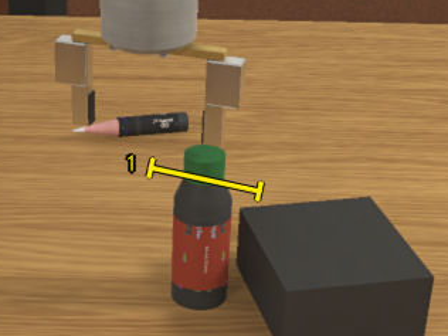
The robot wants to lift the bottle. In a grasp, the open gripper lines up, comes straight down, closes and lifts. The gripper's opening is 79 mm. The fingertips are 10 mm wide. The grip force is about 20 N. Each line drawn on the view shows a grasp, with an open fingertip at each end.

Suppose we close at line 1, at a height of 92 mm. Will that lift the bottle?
Yes.
